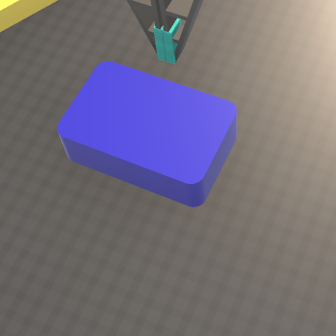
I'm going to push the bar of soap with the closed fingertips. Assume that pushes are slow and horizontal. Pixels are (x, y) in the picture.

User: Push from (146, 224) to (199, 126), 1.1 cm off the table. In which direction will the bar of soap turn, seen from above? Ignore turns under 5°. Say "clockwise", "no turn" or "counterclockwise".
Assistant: counterclockwise

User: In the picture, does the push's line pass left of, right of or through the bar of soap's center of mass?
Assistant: Right of it

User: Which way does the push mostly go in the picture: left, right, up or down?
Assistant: up
